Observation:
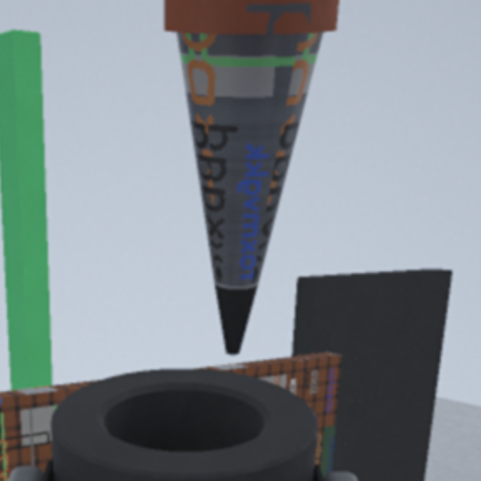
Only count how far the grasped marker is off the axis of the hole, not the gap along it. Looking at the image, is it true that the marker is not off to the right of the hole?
No
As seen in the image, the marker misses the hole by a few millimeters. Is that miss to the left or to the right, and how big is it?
To the right, 5.4 mm
